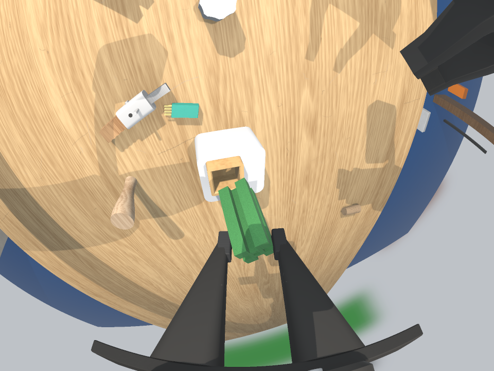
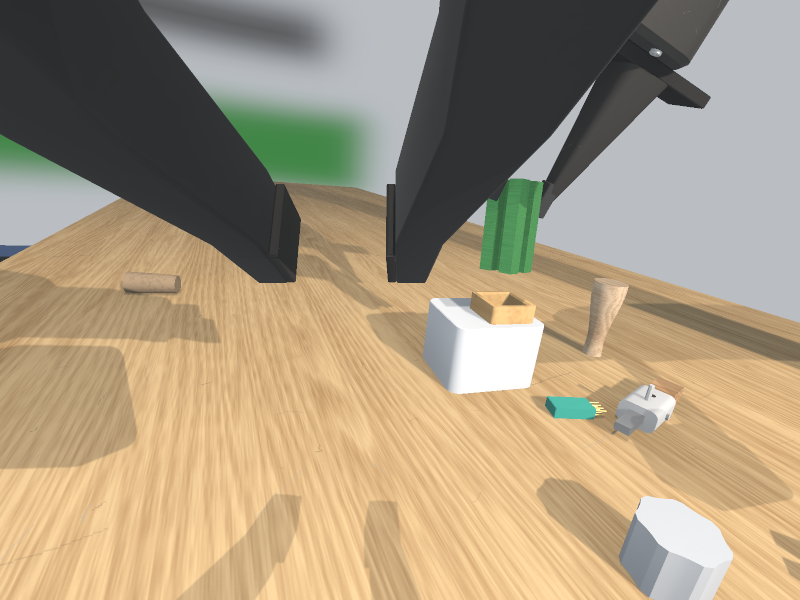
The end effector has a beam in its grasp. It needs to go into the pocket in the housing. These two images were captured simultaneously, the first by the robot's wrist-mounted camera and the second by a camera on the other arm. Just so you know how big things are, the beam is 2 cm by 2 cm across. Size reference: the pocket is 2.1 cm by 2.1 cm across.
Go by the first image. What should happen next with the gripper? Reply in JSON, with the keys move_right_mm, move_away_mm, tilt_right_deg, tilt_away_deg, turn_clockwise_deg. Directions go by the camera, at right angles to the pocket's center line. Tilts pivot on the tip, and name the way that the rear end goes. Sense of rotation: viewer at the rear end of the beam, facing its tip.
{"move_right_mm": -4.6, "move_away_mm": 2.2, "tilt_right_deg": 1, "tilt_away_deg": -6, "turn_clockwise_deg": 24}

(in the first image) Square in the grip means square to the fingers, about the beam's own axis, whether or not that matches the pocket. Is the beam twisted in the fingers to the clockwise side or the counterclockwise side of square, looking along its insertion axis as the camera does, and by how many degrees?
the counterclockwise side, 21 degrees

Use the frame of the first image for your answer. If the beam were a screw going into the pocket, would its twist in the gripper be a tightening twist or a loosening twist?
It would be a loosening twist of 21 degrees.
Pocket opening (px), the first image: (226, 180)
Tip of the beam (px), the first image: (237, 191)
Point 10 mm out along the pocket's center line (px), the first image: (229, 189)
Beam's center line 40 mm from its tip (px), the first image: (253, 242)
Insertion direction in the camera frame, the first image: [-0.27, -0.64, 0.72]
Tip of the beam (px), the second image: (505, 270)
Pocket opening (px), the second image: (503, 298)
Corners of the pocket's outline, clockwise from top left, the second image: (478, 292), (509, 292), (529, 304), (496, 305)
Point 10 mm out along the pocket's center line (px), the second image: (506, 282)
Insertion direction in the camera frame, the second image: [-0.10, 0.94, 0.32]
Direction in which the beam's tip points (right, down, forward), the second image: [-0.06, 0.97, 0.22]
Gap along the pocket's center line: 18 mm
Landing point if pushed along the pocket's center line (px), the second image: (499, 300)
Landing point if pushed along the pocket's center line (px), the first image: (232, 176)

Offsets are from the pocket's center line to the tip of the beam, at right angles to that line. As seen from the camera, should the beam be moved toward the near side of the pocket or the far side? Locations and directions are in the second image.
far

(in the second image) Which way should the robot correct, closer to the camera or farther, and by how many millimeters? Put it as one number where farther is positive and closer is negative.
+5 mm
